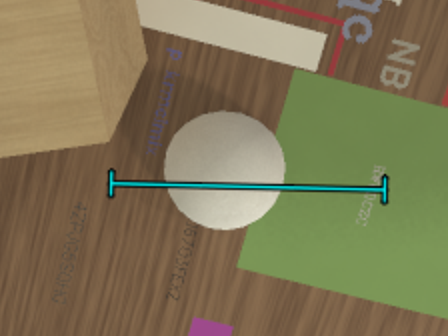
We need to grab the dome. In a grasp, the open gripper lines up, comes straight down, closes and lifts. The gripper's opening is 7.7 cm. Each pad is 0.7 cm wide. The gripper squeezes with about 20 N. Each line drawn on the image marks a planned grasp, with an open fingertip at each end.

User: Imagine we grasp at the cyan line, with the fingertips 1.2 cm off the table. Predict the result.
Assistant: It slips out of the fingers as they lift.
